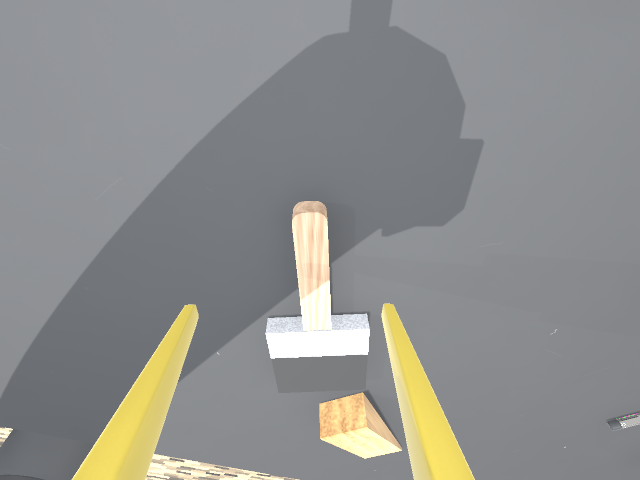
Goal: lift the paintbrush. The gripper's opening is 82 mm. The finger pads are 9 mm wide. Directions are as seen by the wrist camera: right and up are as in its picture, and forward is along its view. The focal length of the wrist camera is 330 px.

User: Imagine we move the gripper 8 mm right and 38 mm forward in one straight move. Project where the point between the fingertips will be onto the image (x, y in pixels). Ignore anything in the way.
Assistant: (311, 296)

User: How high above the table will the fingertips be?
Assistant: 19 mm

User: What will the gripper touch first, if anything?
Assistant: Nothing
